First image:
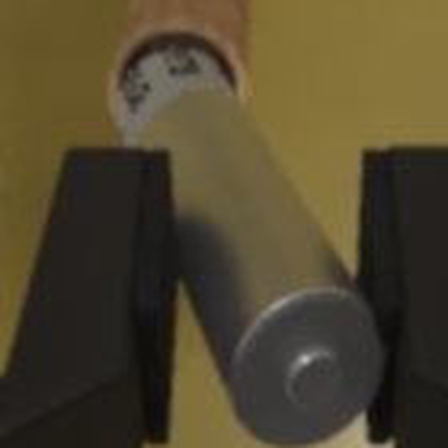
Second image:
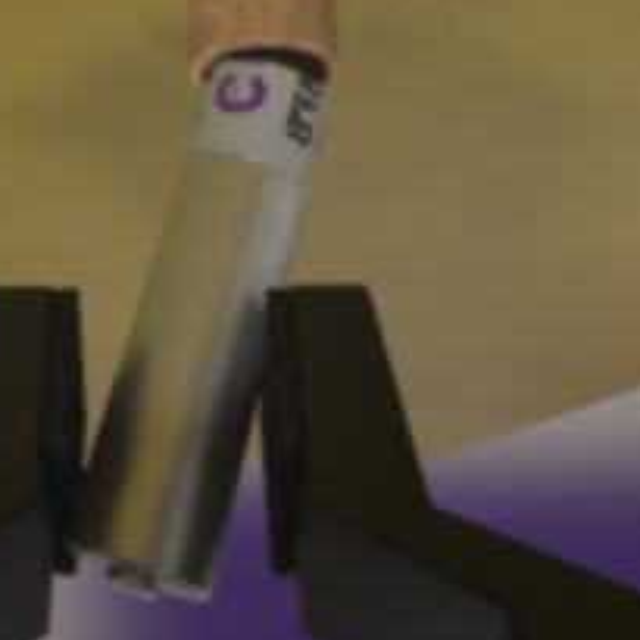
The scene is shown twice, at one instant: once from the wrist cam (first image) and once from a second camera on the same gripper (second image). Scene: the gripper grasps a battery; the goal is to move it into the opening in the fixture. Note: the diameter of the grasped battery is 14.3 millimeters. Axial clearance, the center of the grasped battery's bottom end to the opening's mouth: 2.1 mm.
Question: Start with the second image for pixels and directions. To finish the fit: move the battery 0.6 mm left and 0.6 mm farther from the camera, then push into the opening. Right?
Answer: No. Swing the battery's rear end 18 degrees right and 3 degrees farther from the camera, pivoting on its tip. Then make that move, and push it straight in.
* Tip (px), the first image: (171, 102)
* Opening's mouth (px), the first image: (177, 89)
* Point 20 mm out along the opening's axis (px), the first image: (164, 170)
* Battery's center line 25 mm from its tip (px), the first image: (228, 211)
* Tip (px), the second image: (271, 88)
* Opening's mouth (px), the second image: (265, 73)
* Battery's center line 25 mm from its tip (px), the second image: (211, 301)
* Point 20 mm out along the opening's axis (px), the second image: (275, 246)
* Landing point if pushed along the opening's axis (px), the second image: (270, 71)
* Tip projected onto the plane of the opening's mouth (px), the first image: (173, 94)
